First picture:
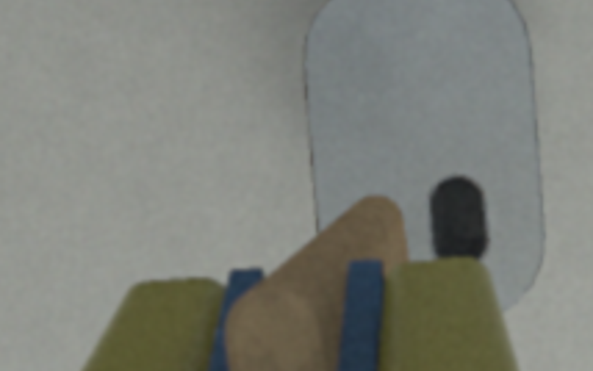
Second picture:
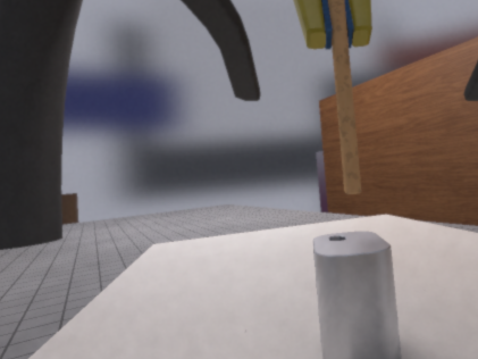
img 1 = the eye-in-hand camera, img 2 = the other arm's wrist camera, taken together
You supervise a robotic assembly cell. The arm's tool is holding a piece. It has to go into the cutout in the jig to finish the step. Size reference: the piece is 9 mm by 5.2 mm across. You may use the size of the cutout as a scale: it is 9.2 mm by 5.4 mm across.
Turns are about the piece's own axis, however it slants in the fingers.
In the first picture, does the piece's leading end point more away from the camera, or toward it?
Away
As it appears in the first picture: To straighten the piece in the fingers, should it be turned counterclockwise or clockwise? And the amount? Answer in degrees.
Clockwise, 4 degrees
